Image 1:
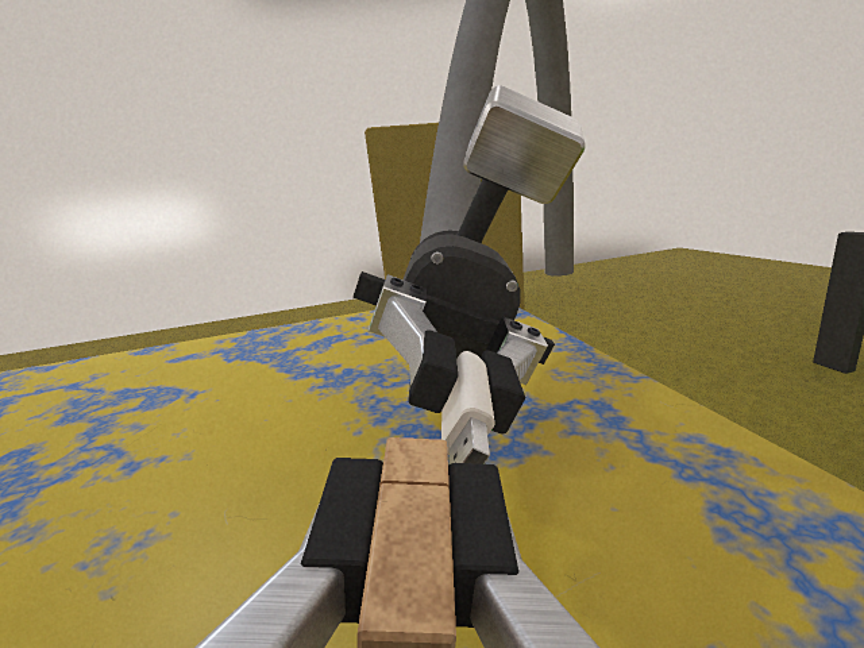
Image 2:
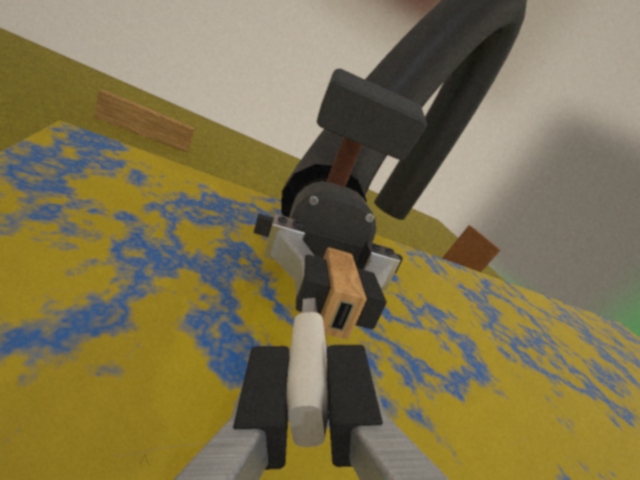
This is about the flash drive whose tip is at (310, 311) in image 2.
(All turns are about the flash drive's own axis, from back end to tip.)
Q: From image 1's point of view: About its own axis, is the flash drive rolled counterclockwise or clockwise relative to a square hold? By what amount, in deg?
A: 6.2° clockwise
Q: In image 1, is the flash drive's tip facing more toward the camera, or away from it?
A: toward
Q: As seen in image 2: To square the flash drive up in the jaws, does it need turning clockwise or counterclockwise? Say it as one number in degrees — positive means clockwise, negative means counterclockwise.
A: 6.2
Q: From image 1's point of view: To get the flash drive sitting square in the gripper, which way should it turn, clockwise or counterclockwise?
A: counterclockwise
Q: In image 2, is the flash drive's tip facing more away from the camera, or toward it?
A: away
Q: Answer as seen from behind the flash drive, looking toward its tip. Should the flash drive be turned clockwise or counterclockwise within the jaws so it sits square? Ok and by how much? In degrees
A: 6.2° clockwise
